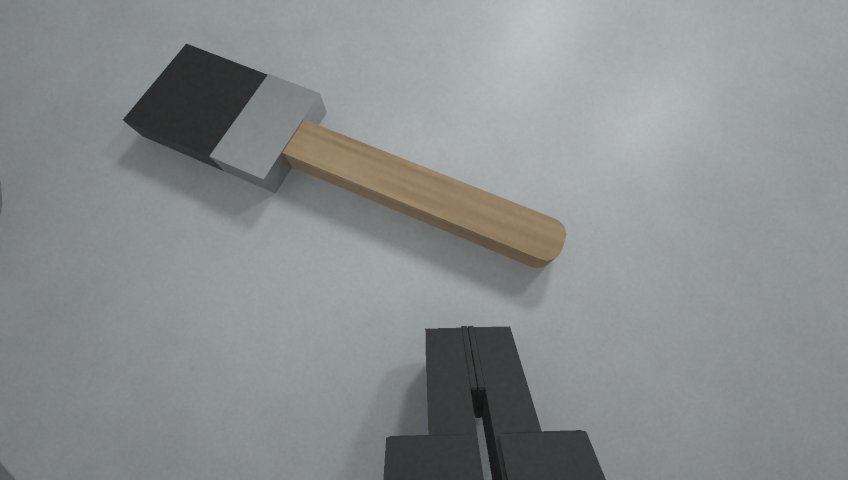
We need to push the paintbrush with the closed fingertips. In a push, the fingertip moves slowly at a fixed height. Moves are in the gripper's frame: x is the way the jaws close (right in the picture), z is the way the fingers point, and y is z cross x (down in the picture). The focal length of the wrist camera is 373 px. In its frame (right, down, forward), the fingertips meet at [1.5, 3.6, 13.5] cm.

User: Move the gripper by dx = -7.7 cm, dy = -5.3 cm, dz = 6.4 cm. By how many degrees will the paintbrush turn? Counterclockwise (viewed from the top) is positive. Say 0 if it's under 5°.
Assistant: 0

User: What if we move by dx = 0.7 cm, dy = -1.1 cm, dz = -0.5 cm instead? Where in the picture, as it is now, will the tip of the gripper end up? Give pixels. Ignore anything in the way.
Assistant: [491, 326]

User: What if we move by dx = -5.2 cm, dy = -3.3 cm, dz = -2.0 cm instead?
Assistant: [288, 314]
